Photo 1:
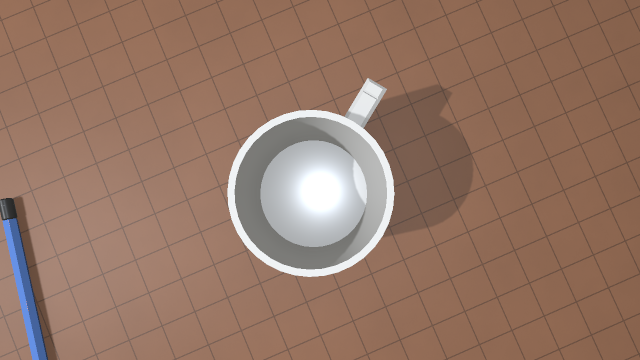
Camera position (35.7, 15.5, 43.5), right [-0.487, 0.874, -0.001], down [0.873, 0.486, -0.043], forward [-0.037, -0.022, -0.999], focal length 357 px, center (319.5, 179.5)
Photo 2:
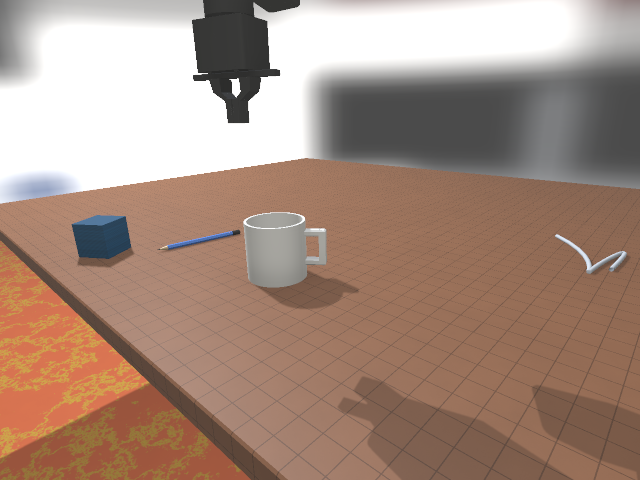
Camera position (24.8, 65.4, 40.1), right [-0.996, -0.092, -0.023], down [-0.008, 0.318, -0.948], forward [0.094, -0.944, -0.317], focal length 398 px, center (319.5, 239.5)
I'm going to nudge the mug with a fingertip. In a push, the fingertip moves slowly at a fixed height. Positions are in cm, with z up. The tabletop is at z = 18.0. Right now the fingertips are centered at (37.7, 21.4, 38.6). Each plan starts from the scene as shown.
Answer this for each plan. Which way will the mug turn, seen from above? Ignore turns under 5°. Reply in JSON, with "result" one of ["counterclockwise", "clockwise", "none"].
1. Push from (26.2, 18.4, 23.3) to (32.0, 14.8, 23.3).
{"result": "counterclockwise"}
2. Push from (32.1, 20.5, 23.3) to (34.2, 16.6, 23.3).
{"result": "none"}
